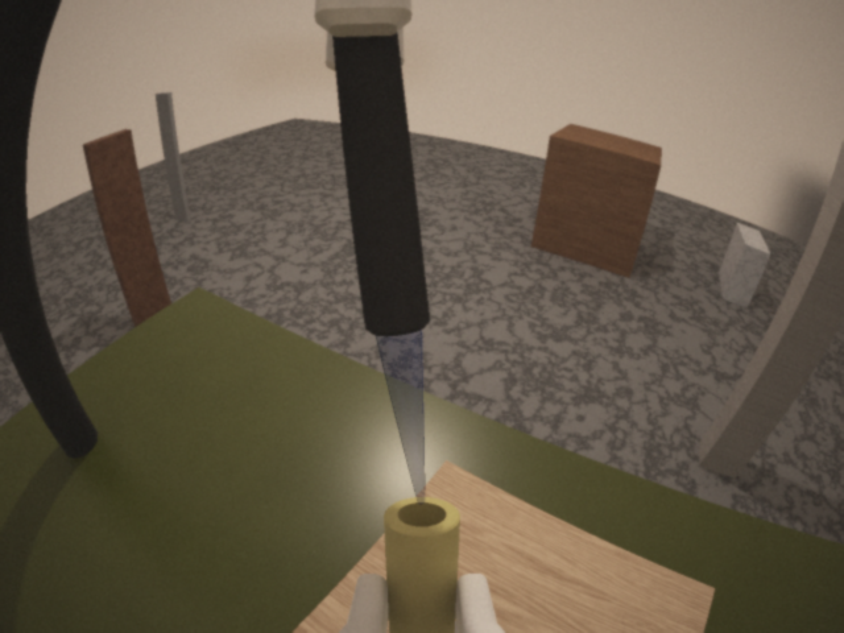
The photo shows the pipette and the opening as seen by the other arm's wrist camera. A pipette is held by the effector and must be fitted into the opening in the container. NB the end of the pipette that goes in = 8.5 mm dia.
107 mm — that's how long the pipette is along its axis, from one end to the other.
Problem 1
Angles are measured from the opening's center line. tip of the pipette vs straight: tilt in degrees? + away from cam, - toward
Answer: +6.1°
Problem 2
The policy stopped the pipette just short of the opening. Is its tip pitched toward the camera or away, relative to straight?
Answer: Its tip is pitched away from the camera.
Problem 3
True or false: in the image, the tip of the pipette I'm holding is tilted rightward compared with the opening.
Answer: True
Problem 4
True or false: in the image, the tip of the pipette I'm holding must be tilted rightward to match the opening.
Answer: False
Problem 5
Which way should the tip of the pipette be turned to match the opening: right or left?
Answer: Left
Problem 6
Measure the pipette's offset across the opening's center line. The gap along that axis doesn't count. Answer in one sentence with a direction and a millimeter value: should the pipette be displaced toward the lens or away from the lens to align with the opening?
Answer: It should be displaced 3 mm toward the lens.
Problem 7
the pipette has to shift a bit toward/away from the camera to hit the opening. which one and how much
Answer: toward, 3 mm
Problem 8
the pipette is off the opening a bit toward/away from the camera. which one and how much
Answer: away, 3 mm
